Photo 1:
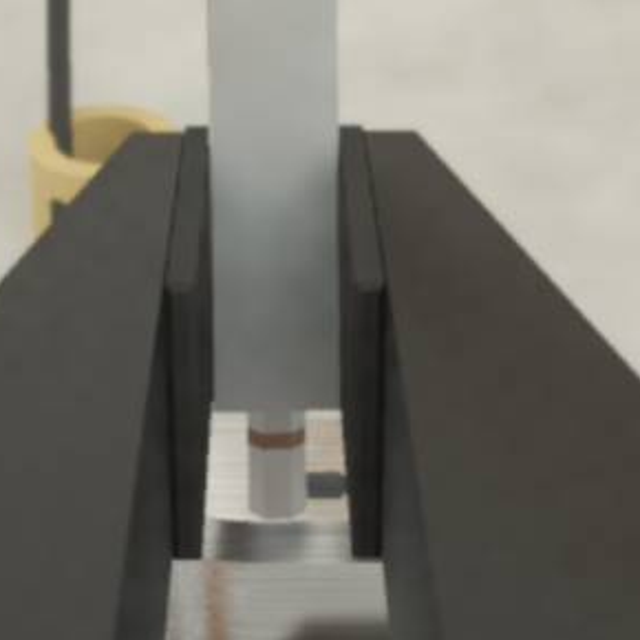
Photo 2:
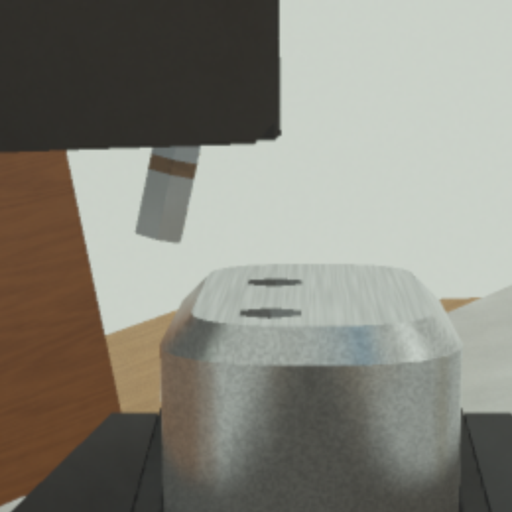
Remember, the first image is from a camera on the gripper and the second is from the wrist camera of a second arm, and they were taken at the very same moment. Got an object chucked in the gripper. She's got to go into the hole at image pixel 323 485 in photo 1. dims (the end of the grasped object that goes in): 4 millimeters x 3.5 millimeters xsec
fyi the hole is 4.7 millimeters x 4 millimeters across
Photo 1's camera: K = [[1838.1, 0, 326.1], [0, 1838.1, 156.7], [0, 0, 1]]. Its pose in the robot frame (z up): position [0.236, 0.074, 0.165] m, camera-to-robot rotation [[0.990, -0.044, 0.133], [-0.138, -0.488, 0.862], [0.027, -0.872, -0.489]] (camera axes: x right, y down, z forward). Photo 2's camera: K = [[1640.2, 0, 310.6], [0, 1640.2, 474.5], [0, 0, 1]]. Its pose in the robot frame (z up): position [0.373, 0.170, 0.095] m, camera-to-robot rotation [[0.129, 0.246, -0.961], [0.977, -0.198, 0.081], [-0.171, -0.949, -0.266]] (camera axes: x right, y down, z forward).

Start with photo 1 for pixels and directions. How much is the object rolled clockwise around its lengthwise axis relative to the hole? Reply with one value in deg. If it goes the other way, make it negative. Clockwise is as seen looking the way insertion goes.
-2
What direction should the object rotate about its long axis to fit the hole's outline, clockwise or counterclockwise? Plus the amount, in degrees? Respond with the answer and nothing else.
Clockwise, 2 degrees
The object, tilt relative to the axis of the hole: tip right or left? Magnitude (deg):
0 degrees
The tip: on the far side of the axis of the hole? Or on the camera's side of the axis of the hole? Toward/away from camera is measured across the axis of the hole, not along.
Camera's side
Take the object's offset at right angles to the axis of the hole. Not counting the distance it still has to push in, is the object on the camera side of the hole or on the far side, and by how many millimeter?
On the camera side, 8.9 mm.
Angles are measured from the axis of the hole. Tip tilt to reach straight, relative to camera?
13° away from the camera.
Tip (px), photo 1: (277, 511)
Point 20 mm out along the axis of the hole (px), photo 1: (324, 235)
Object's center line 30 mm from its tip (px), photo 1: (273, 80)
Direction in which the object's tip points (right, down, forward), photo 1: [0.01, 0.99, 0.11]
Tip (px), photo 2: (158, 237)
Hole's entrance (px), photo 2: (275, 282)
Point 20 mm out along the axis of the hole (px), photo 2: (273, 1)
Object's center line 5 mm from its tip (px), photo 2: (171, 172)
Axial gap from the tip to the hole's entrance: 3.0 mm
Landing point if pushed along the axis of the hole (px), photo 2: (159, 276)
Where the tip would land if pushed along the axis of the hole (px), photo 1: (277, 548)
